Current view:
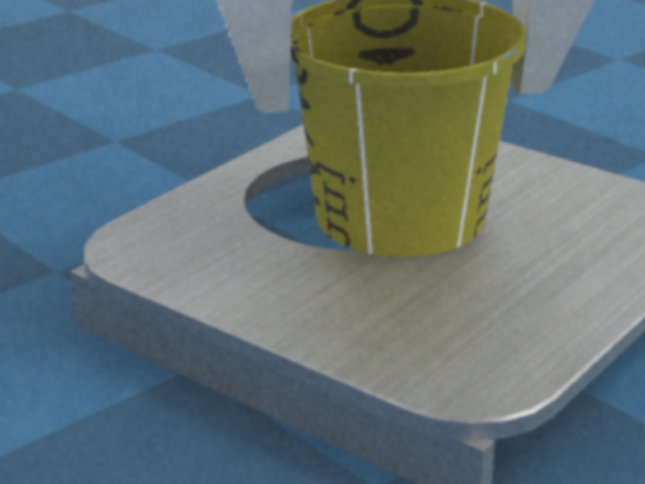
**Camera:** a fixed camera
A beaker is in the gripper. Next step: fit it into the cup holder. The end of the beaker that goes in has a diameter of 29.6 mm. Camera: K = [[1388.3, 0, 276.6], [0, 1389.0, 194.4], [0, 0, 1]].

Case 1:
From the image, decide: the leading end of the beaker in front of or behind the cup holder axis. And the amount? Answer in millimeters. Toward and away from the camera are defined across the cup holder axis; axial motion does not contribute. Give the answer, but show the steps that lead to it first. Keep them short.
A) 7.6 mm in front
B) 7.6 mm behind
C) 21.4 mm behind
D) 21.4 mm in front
Lower end at [400, 215], cup holder at [354, 198]
Gap along the axis ≈ 0.5 mm
Pushed straight in, it lands at [400, 218]
Its miss has a component of 18.9 px toward the viewer
Scale that way ≈ 2.49 px/mm
Offset = 18.9 / 2.49 = 7.6 mm
Answer: A
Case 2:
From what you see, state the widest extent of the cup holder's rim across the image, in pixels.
222 px
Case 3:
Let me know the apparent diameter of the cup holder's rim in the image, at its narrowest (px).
98 px
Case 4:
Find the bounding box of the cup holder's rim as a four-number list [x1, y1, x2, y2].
[243, 152, 466, 250]
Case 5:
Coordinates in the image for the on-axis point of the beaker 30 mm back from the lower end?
[403, 56]
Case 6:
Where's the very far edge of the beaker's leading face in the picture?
[400, 179]
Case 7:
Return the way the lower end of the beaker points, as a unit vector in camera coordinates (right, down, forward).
[0.03, 0.89, 0.45]
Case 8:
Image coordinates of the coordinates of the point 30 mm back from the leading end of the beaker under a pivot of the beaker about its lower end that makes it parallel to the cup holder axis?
[406, 55]
